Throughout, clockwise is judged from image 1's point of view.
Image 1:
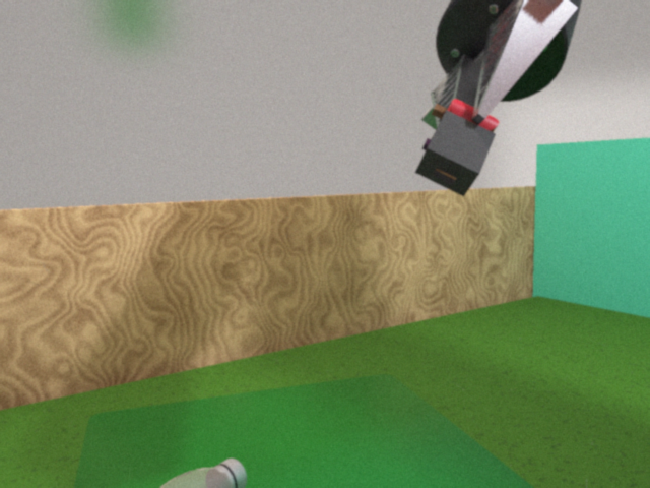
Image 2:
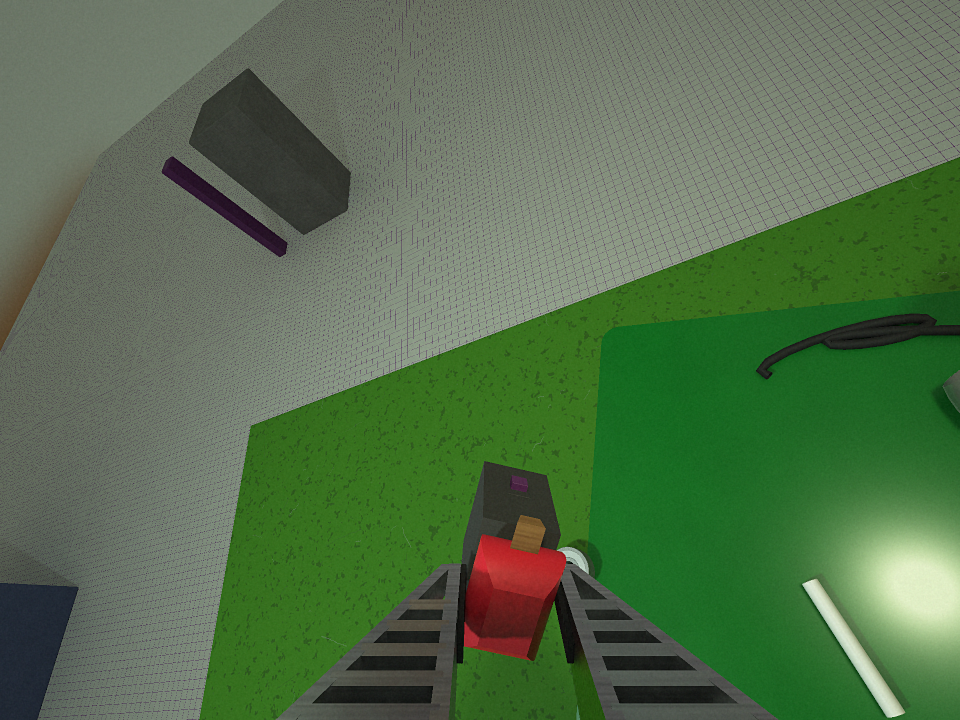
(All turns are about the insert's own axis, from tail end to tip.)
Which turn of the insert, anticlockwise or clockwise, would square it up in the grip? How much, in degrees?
13 degrees clockwise
